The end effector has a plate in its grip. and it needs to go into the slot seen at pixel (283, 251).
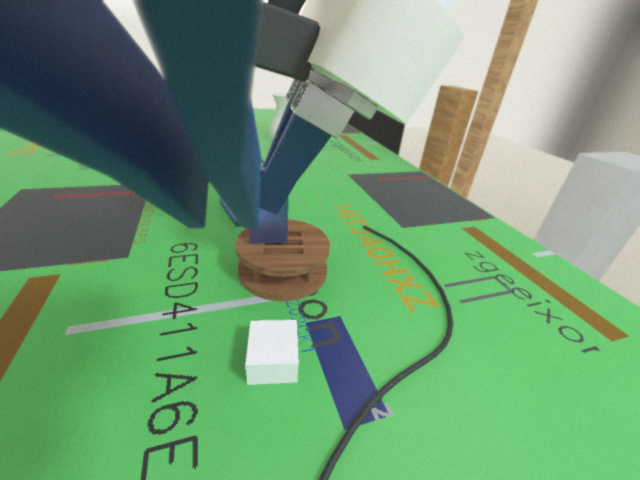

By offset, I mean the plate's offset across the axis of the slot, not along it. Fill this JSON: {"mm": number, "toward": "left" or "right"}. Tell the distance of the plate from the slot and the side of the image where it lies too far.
{"mm": 11, "toward": "left"}
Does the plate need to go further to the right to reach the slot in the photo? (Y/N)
Y
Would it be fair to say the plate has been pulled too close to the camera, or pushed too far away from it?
pushed
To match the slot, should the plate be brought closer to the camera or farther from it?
Closer
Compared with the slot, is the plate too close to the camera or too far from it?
Too far
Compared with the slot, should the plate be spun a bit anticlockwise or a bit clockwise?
clockwise
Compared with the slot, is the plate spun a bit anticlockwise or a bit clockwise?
anticlockwise
